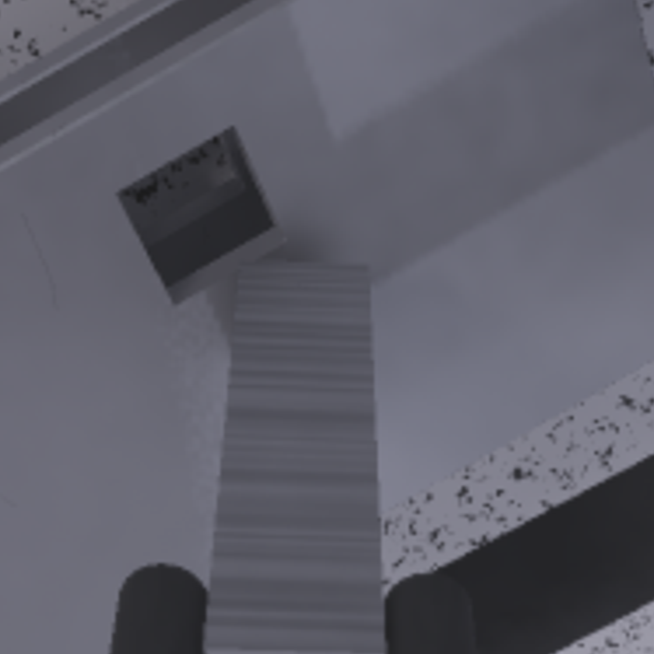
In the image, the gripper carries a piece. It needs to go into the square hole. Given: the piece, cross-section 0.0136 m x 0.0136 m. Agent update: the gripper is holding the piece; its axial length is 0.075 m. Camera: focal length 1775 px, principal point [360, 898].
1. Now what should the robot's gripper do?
Tilt the piece's tail end 19 deg right, pivoting on its leading end. Twist it 25 deg counterclockwise, as seen from its tail end. Move the piece 9.4 mm left and 11.1 mm up in the image. Then push it straight in.

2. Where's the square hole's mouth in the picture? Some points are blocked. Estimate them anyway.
[203, 218]

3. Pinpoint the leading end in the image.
[303, 321]

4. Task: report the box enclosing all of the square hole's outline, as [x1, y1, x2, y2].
[115, 124, 286, 306]

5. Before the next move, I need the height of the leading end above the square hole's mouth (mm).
3.8

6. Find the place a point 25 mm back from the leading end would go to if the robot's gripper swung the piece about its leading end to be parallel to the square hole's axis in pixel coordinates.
[382, 429]

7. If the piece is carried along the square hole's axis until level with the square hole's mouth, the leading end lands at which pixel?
[292, 306]

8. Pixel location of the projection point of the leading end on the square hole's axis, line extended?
[213, 232]
